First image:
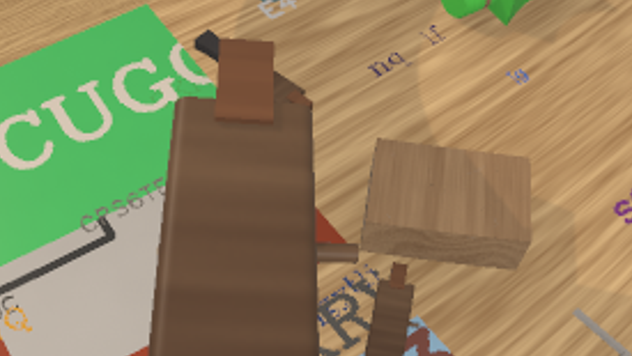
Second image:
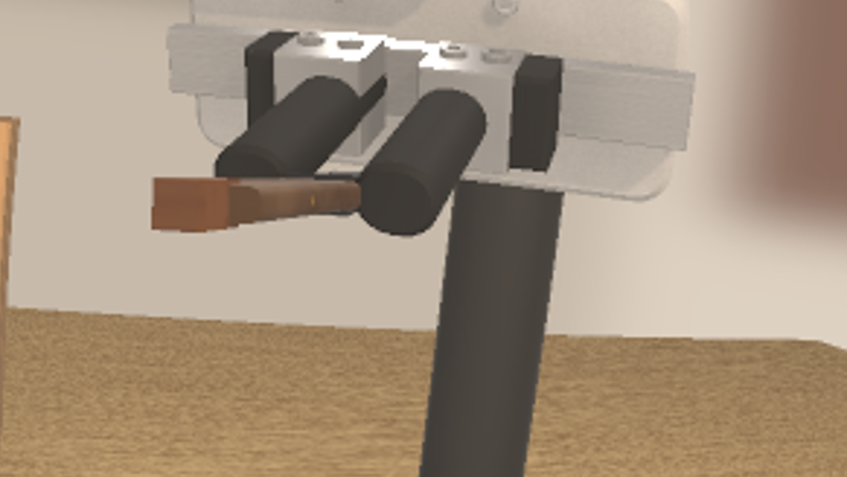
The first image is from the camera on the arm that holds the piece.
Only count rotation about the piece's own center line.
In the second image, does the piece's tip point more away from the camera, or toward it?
toward
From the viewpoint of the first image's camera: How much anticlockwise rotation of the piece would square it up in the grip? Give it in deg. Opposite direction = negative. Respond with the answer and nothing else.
+5
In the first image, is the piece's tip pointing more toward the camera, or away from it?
away
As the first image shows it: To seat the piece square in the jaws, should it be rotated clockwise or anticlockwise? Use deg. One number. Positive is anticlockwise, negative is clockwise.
+5
